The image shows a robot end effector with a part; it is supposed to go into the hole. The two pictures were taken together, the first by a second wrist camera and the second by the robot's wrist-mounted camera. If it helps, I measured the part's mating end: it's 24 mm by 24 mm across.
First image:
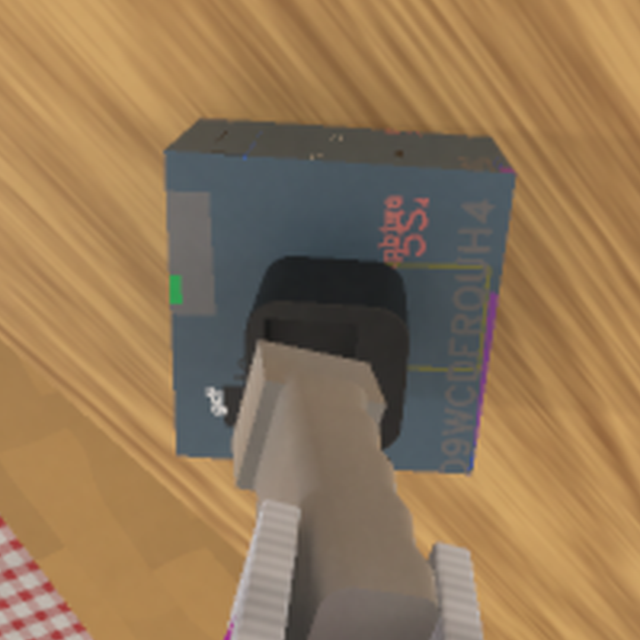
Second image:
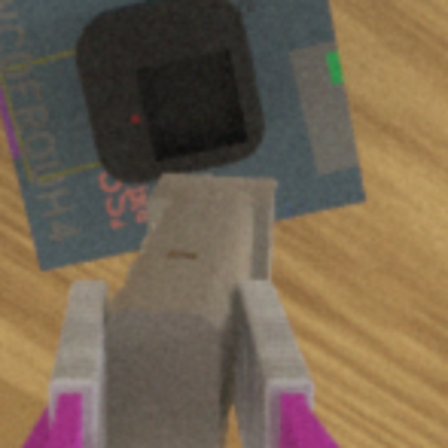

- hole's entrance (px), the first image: (309, 363)
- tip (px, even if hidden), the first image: (299, 399)
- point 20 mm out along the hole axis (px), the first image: (304, 394)
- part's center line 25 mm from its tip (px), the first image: (312, 458)
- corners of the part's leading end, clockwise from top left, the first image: (260, 340), (364, 362), (334, 453), (235, 435)
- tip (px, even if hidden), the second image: (218, 228)
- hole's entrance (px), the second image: (192, 106)
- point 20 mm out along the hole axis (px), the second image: (196, 117)
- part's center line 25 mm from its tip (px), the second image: (205, 266)
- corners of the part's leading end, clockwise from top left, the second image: (167, 174), (272, 180), (268, 281), (165, 274)
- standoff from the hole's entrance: 59.7 mm
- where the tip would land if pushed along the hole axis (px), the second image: (202, 172)
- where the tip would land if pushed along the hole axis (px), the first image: (315, 302)
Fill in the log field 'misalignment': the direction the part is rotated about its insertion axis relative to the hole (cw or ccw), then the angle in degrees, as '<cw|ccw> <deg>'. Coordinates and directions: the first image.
cw 13
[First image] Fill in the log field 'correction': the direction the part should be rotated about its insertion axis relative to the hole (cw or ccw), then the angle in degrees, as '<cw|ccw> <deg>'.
ccw 13
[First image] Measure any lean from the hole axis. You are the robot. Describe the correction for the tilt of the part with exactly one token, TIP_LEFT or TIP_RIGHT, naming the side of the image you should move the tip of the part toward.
TIP_RIGHT
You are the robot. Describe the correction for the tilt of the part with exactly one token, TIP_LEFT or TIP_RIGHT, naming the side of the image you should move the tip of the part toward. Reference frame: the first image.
TIP_RIGHT
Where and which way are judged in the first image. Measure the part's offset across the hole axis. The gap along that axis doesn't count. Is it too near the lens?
Yes
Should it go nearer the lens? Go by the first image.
No
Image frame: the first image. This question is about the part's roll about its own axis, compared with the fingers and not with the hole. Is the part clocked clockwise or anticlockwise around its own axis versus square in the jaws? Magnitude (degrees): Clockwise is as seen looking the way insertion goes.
1 deg clockwise
